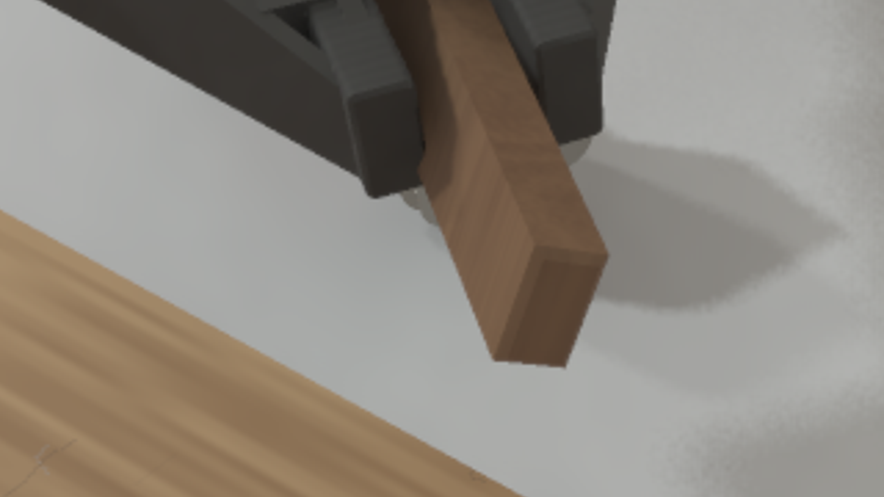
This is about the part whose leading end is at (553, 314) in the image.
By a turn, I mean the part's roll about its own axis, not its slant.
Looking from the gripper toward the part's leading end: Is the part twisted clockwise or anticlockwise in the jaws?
anticlockwise

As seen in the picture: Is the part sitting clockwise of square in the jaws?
yes
